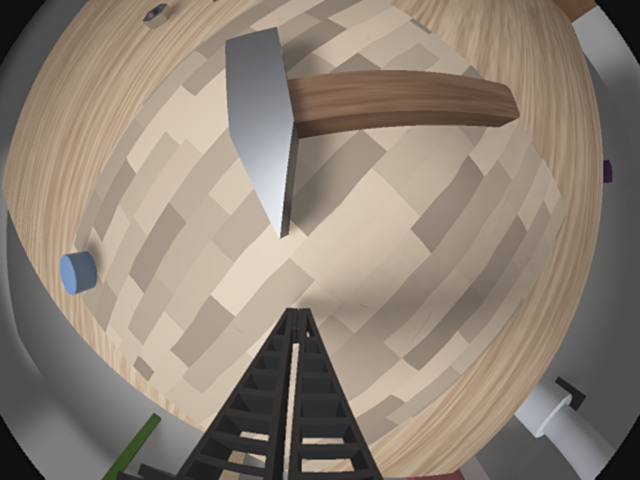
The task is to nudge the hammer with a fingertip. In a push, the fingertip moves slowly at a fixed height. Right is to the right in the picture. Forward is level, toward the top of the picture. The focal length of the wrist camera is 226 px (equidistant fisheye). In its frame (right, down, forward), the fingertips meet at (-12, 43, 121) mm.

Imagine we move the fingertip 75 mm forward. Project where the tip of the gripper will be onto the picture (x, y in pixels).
(296, 179)

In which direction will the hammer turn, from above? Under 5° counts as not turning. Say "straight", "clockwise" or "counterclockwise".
straight

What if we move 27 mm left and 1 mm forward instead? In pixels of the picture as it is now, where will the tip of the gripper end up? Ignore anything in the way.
(251, 312)

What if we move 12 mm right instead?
(320, 316)
